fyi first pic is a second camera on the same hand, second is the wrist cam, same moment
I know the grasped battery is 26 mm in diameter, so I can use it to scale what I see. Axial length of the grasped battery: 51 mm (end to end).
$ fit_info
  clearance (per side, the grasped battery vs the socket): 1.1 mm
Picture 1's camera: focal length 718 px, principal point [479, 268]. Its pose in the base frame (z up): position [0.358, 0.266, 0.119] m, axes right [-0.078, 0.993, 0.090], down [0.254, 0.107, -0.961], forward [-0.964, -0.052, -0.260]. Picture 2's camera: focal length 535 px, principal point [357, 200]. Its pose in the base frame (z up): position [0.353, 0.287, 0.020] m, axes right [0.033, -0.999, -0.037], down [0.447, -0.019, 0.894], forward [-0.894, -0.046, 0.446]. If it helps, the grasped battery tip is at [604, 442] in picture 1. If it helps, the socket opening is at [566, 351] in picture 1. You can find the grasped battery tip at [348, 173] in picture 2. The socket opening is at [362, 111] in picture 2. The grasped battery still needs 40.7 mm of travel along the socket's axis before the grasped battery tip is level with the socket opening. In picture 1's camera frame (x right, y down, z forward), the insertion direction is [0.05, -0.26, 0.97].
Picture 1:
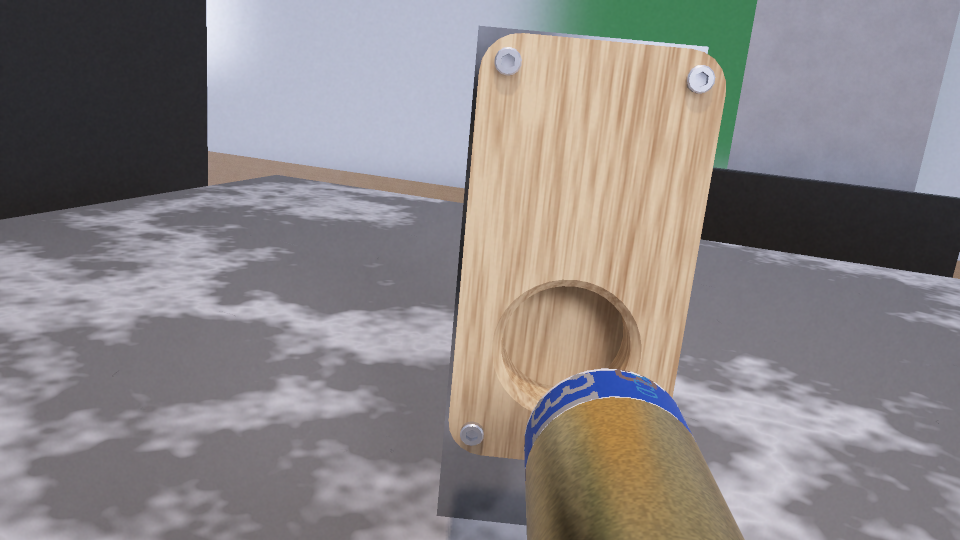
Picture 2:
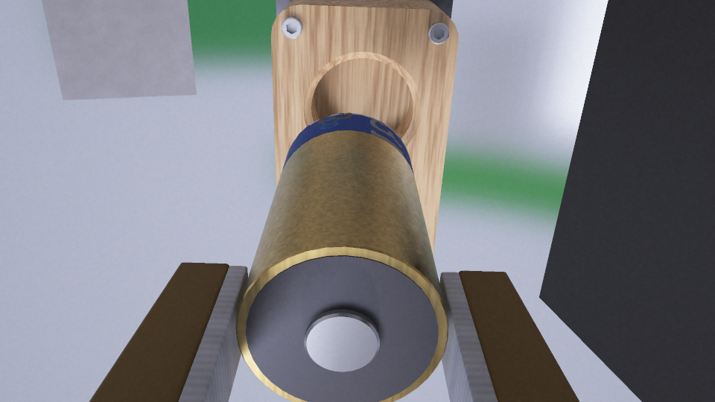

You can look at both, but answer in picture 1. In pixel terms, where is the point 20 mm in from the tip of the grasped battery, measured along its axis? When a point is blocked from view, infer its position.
[623, 516]
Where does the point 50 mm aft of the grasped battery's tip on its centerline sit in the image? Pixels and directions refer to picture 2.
[342, 337]
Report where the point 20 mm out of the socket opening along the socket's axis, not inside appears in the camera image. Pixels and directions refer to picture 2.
[363, 136]
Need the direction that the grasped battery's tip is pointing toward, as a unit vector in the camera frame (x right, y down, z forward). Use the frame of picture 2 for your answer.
[0.00, -0.44, 0.90]
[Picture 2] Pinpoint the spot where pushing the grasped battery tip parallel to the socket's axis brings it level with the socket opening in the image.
[350, 113]
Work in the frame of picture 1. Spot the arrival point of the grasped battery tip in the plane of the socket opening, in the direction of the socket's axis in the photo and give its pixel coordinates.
[581, 349]
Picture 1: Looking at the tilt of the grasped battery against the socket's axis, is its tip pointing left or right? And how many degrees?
Left, 0.1°
